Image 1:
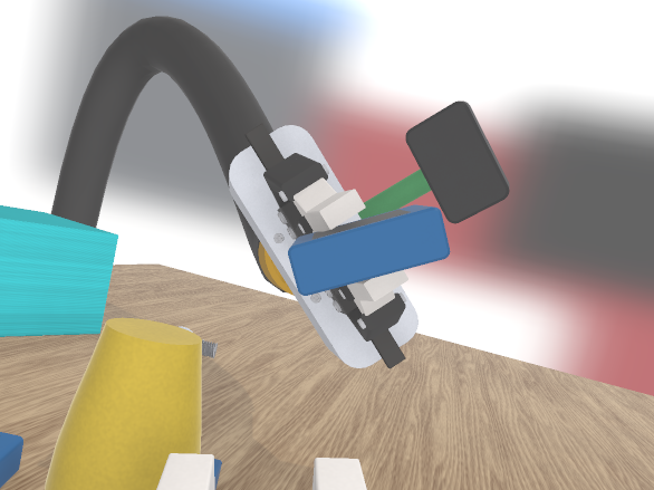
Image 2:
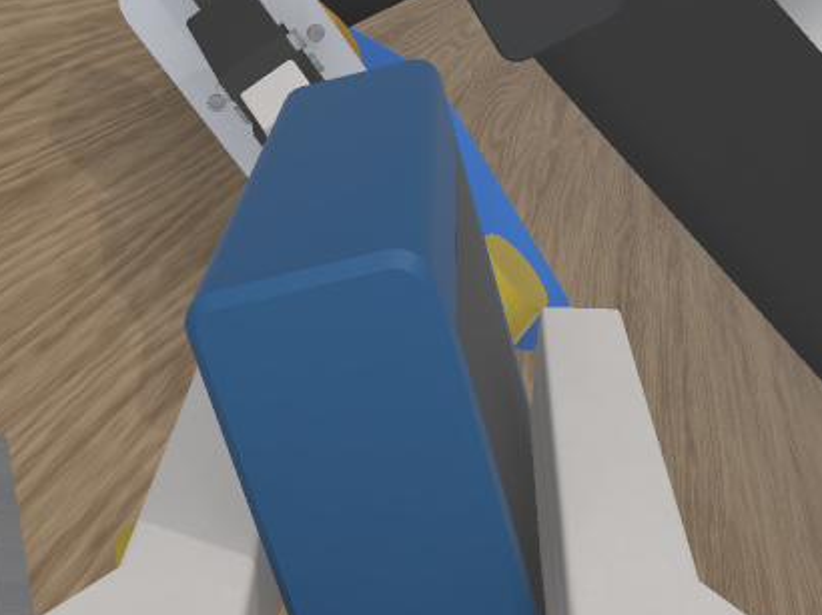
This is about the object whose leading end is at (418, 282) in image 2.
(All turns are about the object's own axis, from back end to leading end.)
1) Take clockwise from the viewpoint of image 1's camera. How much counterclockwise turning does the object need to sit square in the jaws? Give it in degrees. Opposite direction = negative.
+16.6

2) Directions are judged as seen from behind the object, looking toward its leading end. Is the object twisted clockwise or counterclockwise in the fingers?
Counterclockwise
